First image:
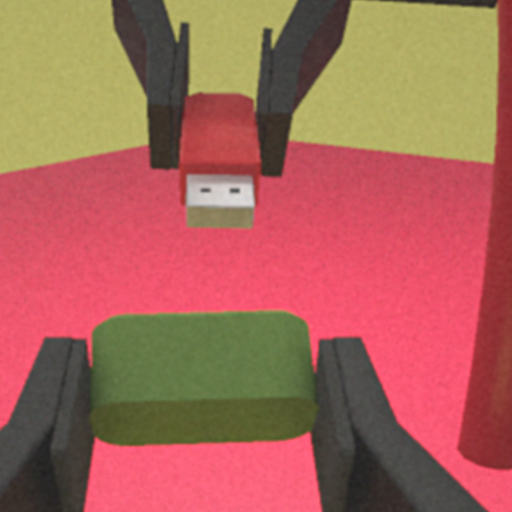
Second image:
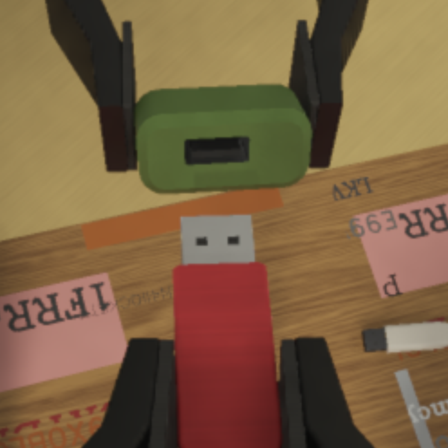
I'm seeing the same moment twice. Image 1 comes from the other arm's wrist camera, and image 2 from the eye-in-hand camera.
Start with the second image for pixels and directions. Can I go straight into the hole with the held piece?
No. Tilt the held piece's tail end 8 degrees to the right and 20 degrees nearer to the camera, pivoting on its tip. Move the held piece 3.5 mm to the right and 2.1 mm nearer to the camera. Then push it straight in.
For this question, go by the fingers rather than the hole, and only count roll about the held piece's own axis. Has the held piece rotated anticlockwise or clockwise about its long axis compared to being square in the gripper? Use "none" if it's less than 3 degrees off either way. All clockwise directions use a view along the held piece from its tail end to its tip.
none
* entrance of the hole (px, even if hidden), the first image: (210, 328)
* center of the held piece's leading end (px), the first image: (220, 217)
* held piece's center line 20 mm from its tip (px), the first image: (219, 166)
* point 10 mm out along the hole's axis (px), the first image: (207, 276)
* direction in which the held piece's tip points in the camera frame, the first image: [-0.01, 0.69, -0.73]
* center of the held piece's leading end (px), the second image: (215, 223)
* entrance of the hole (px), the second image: (217, 150)
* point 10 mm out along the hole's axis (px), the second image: (222, 172)
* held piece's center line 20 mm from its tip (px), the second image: (221, 320)
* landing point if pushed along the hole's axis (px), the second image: (202, 165)
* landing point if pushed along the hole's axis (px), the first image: (227, 337)
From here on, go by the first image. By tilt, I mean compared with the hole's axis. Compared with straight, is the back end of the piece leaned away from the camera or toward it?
Away from the camera
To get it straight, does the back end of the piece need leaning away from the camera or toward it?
Toward the camera
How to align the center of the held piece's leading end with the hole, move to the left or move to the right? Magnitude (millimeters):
2.7 mm left
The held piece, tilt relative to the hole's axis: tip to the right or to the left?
left
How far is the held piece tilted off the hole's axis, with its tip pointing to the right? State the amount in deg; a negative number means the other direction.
-2
